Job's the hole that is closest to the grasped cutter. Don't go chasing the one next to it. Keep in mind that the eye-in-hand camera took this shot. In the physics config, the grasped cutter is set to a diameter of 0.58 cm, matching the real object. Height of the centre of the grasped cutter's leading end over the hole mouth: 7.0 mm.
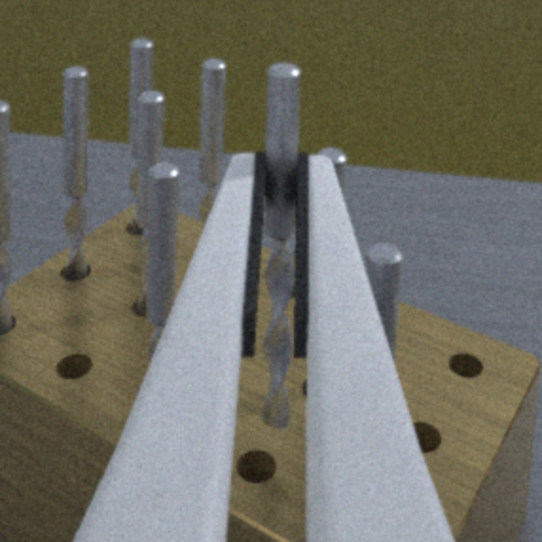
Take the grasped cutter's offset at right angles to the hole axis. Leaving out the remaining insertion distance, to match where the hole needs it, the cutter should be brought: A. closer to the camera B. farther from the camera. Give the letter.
A

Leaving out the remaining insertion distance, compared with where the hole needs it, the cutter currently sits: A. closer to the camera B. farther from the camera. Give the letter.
B

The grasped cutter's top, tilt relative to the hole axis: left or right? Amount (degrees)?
1° left

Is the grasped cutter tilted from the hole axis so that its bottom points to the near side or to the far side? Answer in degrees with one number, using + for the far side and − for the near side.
-1

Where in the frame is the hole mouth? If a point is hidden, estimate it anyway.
[256, 466]

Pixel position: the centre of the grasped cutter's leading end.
[275, 422]

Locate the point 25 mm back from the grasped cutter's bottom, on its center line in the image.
[278, 303]

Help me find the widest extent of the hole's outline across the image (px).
40

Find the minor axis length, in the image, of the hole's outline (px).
33

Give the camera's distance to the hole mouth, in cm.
20.5 cm

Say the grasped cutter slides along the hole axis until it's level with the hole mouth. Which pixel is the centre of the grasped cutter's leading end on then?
[274, 454]

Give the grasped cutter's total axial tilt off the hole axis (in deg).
1
